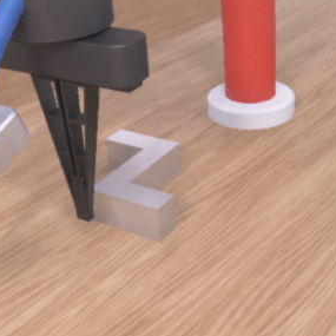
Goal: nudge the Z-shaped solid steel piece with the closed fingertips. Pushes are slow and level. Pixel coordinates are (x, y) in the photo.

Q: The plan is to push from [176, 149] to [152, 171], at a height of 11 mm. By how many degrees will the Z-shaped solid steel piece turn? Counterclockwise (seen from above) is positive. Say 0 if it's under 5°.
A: 0
